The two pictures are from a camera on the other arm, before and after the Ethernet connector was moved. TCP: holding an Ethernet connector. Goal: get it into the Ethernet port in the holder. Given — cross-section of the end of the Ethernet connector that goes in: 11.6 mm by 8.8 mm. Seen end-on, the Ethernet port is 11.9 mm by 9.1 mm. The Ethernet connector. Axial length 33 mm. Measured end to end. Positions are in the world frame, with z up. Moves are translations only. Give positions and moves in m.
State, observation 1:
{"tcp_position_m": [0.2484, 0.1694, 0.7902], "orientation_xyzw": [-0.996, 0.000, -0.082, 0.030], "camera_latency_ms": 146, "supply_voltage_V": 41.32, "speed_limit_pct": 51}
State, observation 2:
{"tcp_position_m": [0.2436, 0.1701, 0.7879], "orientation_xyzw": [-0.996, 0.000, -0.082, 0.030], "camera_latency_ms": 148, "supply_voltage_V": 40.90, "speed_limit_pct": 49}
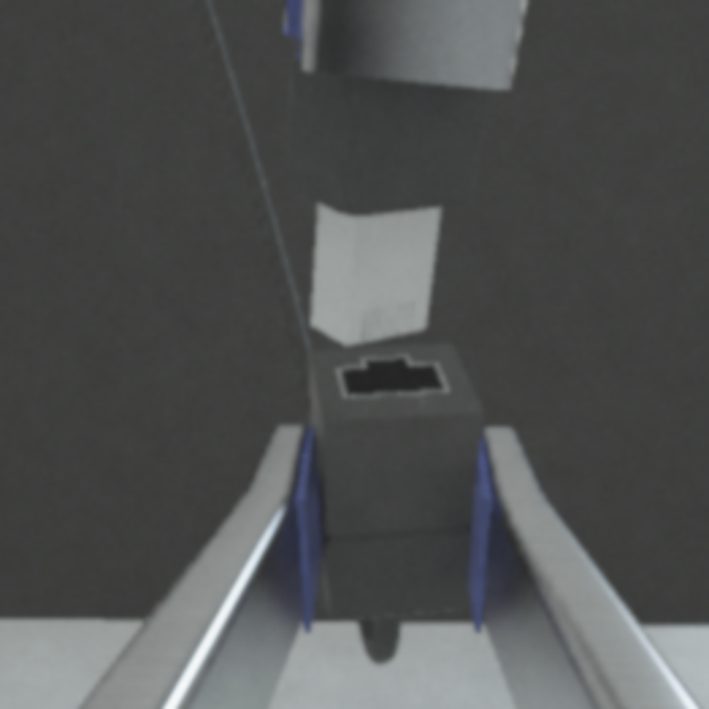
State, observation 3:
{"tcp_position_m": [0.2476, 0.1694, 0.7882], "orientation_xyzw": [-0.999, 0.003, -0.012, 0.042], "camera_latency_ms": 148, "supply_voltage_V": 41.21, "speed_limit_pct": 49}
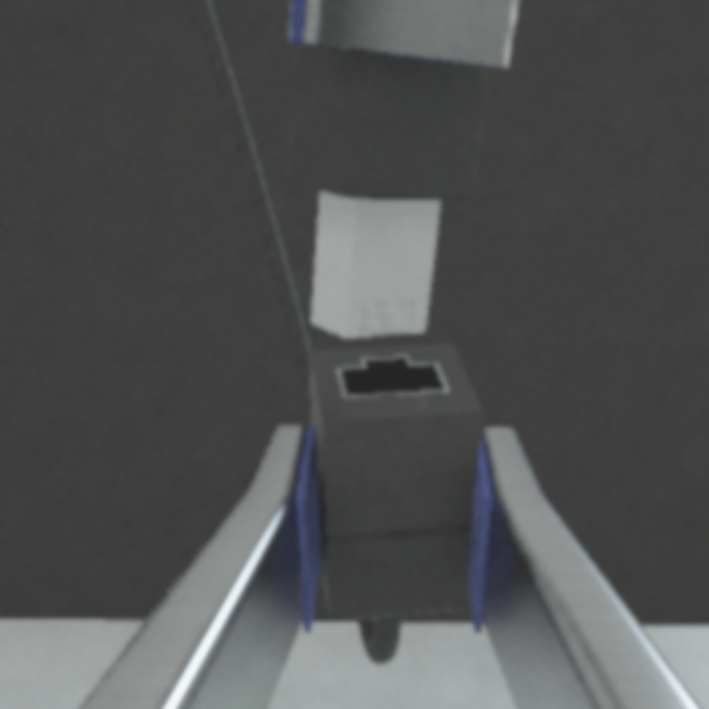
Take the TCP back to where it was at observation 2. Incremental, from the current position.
[-0.0040, 0.0007, -0.0003]
